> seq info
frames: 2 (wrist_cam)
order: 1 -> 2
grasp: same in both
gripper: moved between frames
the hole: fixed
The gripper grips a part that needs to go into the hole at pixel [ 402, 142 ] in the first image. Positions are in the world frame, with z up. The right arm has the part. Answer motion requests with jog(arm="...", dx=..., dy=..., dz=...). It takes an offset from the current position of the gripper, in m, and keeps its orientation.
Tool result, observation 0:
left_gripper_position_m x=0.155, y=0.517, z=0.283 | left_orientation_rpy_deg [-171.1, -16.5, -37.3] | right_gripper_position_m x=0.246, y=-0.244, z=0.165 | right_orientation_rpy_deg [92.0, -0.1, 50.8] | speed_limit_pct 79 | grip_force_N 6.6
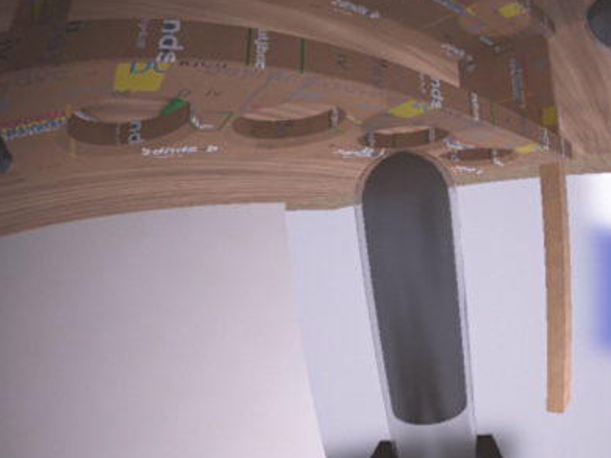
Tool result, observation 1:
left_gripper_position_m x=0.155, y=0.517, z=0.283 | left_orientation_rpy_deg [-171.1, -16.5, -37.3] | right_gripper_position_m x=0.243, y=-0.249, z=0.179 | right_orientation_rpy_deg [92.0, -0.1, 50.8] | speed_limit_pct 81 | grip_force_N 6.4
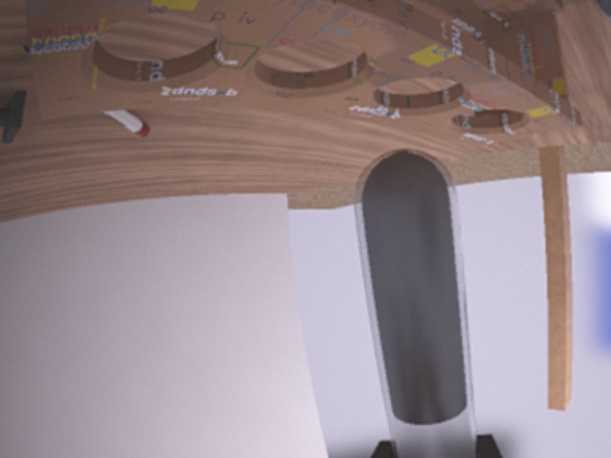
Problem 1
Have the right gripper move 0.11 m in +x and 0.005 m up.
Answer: jog(arm="right", dx=0.110, dy=0.000, dz=0.005)

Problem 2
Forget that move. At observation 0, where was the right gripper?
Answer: x=0.246, y=-0.244, z=0.165
